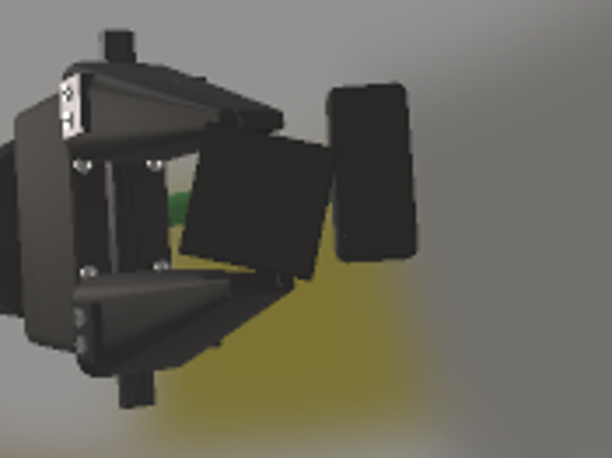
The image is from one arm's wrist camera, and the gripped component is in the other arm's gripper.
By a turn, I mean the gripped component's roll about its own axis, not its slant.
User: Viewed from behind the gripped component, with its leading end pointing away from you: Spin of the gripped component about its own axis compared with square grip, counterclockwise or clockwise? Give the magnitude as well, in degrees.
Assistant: counterclockwise, 15°
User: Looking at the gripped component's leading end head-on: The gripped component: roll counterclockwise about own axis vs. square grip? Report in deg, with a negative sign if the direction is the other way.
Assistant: -15
